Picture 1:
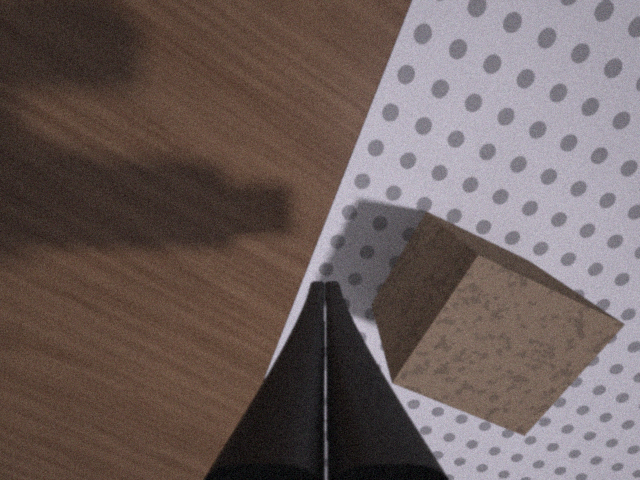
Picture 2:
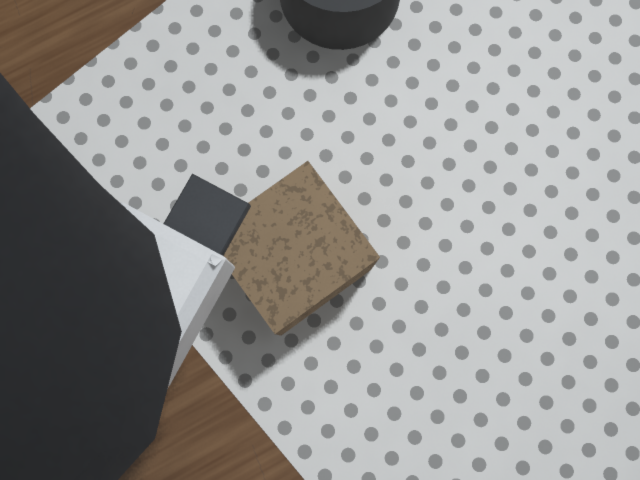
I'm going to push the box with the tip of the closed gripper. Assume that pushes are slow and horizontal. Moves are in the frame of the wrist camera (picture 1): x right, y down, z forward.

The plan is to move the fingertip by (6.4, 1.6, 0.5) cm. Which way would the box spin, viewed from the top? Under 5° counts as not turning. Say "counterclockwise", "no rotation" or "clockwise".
clockwise

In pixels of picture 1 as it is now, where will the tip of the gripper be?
(495, 327)

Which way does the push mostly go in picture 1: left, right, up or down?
right

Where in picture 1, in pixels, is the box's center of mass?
(470, 312)

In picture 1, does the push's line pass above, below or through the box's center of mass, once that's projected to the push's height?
Above it

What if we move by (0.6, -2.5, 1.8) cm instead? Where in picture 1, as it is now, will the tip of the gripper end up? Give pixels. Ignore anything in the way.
(338, 219)

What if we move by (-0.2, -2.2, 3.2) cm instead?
(319, 228)
